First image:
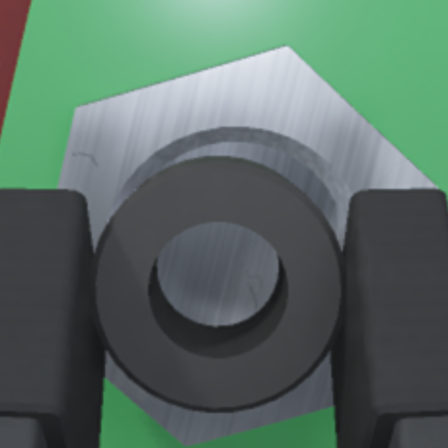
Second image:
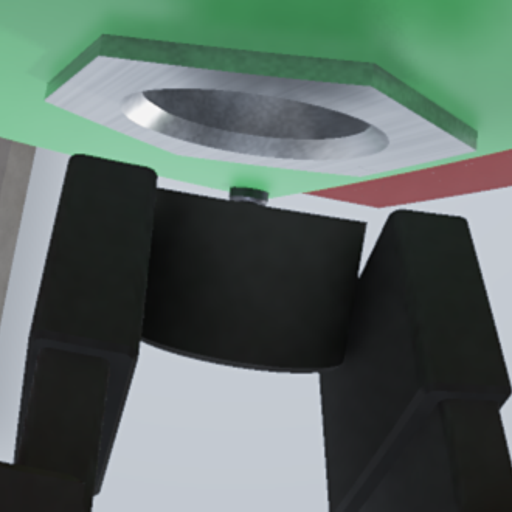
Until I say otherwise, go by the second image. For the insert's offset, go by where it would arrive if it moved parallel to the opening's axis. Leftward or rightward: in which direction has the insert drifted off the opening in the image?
Rightward
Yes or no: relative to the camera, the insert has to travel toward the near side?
Yes
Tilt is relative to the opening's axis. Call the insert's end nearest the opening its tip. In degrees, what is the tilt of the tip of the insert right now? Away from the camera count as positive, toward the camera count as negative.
-8°
